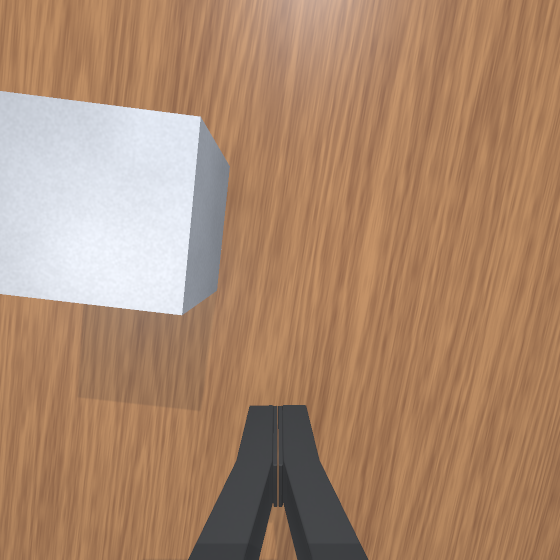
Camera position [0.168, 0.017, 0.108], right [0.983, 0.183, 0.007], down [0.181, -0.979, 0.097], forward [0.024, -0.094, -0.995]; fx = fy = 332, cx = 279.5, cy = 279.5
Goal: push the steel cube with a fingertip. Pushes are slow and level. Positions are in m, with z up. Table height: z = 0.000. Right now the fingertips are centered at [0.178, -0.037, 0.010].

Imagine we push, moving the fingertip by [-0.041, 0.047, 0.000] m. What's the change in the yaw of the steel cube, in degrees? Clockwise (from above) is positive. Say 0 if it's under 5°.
-7

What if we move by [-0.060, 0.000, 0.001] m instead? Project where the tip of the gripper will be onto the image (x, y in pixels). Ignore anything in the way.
[83, 393]
